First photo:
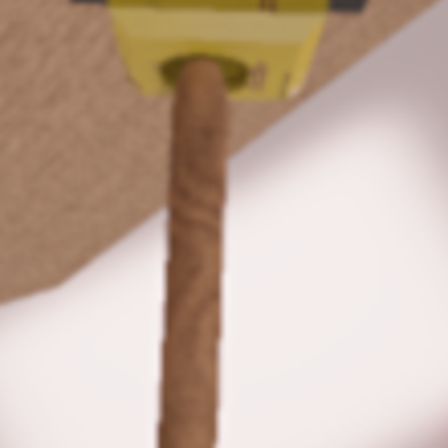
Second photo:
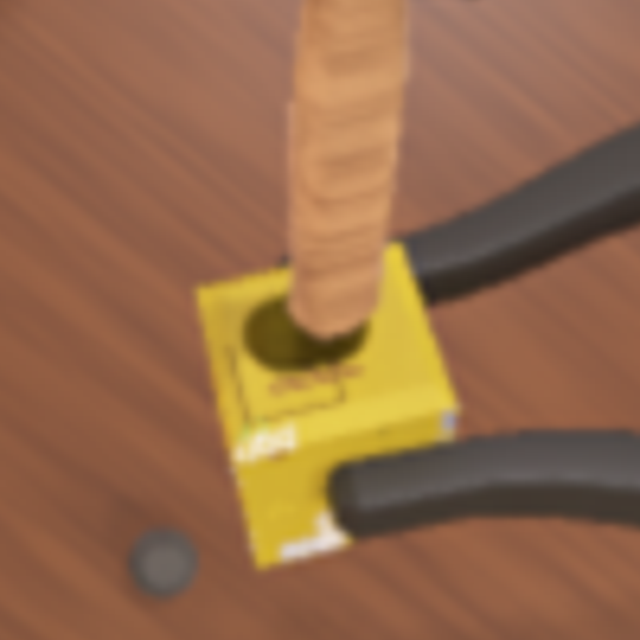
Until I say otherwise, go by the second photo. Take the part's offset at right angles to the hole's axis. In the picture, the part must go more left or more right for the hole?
More left
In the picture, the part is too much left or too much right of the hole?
Too much right
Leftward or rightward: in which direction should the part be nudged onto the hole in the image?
Leftward
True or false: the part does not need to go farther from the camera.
True
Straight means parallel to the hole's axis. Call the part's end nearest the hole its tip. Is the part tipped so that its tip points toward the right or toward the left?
Its tip points toward the left.
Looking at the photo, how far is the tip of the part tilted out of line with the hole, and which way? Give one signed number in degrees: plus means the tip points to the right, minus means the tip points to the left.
-3°
